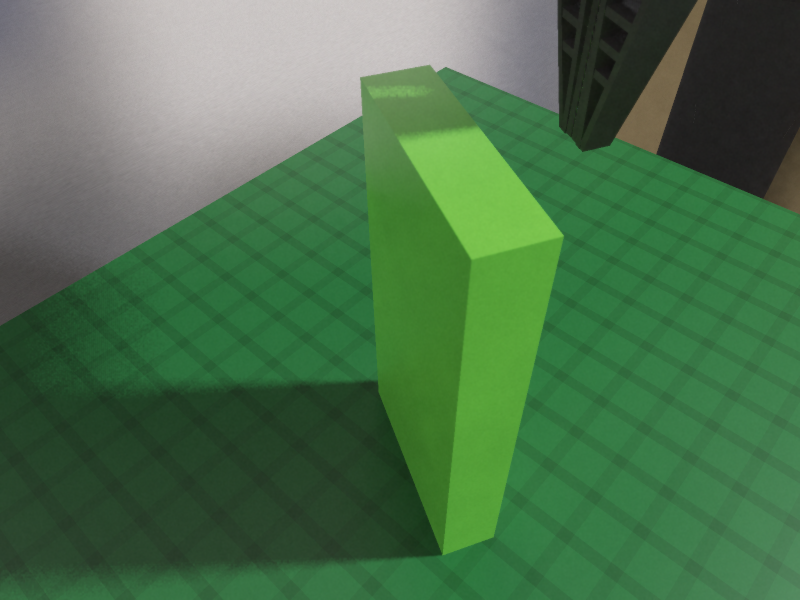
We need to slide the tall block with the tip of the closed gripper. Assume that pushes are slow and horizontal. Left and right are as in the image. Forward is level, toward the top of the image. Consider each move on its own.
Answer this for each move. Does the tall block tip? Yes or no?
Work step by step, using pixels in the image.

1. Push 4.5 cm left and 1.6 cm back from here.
Center of mass: (437, 343)
Path: (584, 136) to (381, 180)
The push is 10.7 cm up, and the edge of the base is 0.9 cm past the center of mass.
Tipping takes table friction over about 0.1, and most tables have more.
Answer: Yes

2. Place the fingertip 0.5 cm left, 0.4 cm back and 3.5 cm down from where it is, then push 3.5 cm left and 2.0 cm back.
Center of mass: (437, 343)
Path: (539, 260) to (406, 319)
The push is 7.2 cm up, and the edge of the base is 0.9 cm past the center of mass.
Tipping takes table friction over about 0.1, and most tables have more.
Answer: Yes
